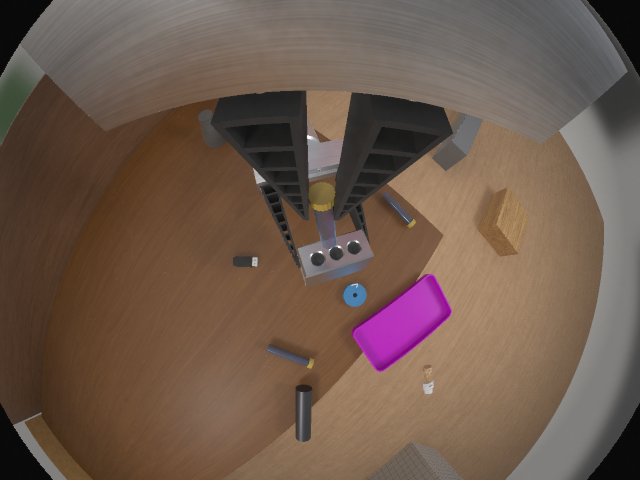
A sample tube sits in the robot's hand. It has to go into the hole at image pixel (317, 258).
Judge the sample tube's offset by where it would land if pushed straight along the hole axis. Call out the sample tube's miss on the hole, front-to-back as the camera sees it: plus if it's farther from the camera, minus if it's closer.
+3.1 mm
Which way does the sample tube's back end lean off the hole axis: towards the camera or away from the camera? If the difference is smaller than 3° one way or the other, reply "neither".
neither
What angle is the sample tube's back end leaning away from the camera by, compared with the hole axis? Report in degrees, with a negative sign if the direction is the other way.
-1.4
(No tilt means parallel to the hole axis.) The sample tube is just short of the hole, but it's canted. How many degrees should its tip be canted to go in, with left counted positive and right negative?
+6.9°
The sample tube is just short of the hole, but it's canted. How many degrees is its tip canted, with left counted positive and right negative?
-6.9°
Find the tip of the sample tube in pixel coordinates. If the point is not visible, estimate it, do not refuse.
(328, 242)
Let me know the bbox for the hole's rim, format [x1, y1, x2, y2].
[310, 252, 324, 265]
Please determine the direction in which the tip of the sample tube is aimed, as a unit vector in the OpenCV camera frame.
[0.10, 0.39, 0.91]
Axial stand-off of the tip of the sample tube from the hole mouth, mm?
Hard to tell from this far: about 30 to 55 mm. A closer look would help.
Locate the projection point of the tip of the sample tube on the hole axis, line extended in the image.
(318, 244)
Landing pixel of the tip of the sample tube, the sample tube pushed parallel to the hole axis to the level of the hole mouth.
(326, 257)
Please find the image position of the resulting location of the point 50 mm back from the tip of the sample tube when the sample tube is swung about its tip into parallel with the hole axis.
(333, 215)
